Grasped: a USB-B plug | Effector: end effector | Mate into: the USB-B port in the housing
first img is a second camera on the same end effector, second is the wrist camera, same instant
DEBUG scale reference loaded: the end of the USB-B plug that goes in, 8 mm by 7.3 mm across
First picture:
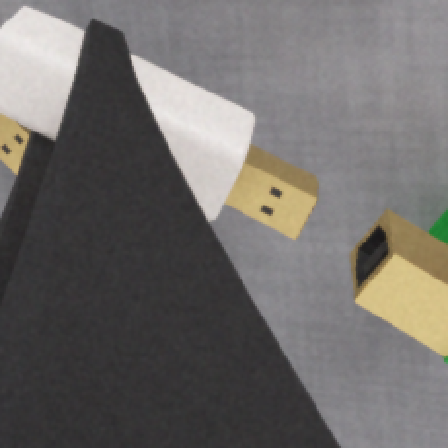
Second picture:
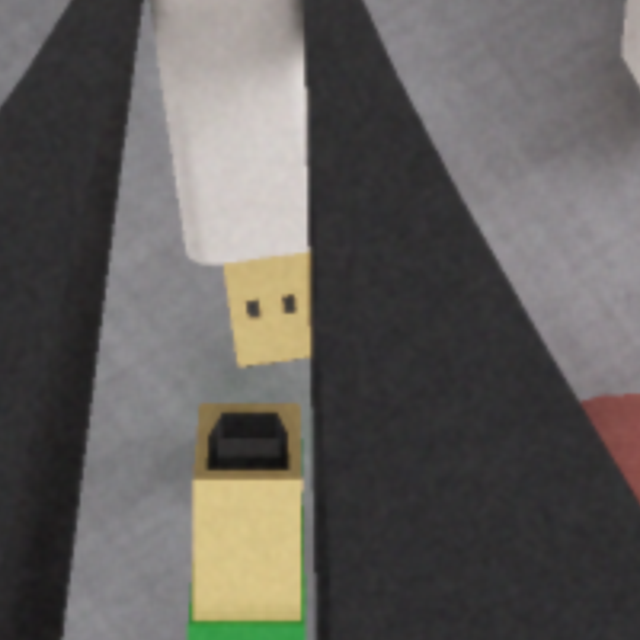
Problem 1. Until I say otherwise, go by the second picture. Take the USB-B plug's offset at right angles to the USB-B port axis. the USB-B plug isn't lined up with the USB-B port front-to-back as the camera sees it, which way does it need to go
back, away from the camera

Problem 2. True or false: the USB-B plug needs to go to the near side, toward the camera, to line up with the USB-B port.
False

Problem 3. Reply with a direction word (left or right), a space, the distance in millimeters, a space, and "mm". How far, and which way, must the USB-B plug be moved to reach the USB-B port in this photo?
left 3 mm

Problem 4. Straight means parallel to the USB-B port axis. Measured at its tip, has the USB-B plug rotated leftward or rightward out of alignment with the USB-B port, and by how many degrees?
Rightward, 8°

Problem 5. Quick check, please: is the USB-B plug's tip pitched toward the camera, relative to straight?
Yes

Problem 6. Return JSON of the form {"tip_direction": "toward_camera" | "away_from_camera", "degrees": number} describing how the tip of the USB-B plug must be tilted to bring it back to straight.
{"tip_direction": "away_from_camera", "degrees": 5}

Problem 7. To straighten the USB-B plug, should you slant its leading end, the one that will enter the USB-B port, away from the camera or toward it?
away
